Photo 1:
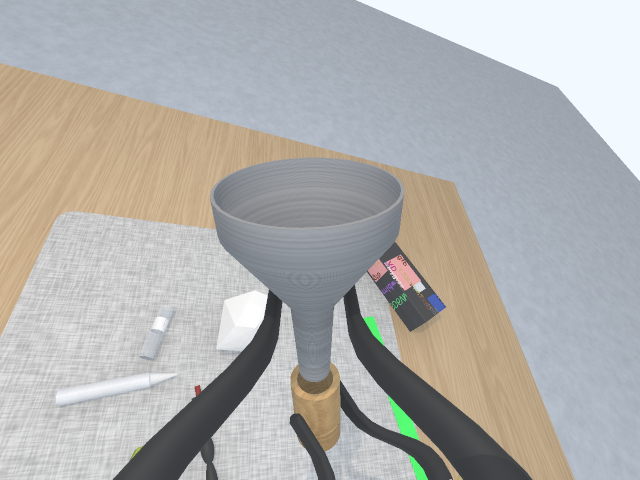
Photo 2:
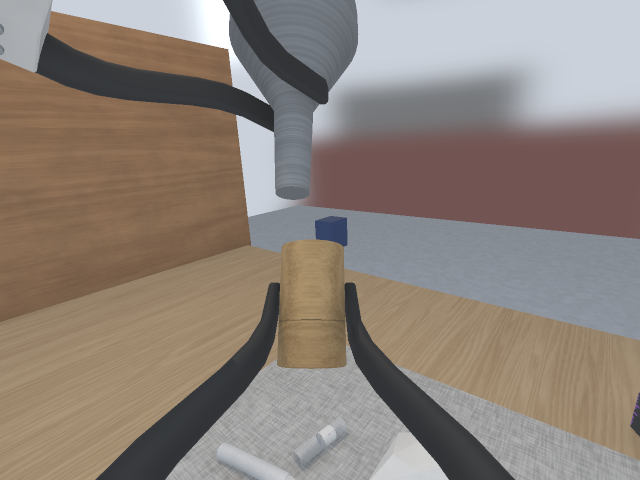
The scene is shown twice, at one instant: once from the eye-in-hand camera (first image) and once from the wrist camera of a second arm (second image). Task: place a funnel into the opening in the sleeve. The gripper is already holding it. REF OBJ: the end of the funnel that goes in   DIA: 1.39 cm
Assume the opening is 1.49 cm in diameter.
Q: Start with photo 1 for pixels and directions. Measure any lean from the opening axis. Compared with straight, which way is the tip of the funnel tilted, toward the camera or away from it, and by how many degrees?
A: Away from the camera, 2°
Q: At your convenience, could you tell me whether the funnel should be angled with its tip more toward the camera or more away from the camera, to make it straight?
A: Toward
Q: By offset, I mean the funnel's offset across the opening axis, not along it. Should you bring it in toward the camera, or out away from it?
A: Out away from it
